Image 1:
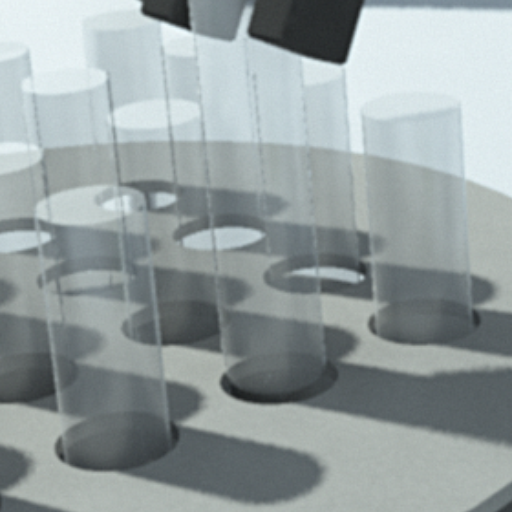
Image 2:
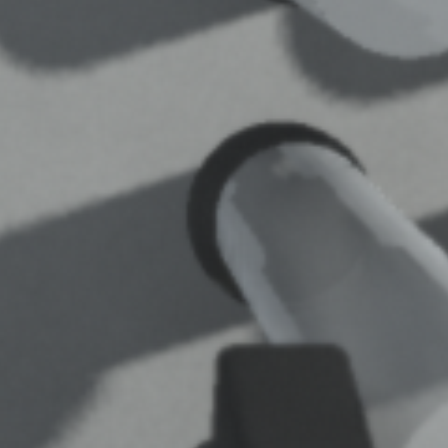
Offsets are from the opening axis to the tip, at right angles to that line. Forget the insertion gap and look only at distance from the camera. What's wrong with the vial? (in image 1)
Too far from the camera.
